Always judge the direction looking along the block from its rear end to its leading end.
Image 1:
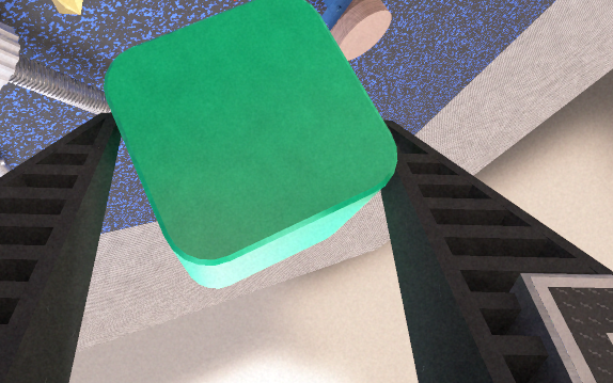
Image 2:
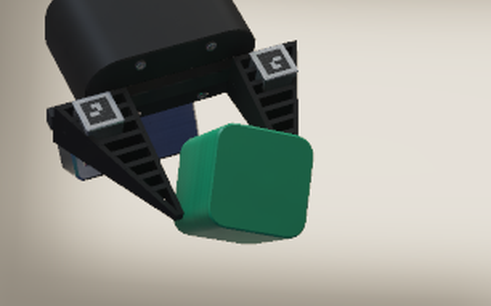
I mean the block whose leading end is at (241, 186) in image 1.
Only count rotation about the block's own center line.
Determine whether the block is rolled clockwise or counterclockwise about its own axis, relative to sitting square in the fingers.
counterclockwise
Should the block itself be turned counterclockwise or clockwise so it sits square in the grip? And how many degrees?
26° clockwise
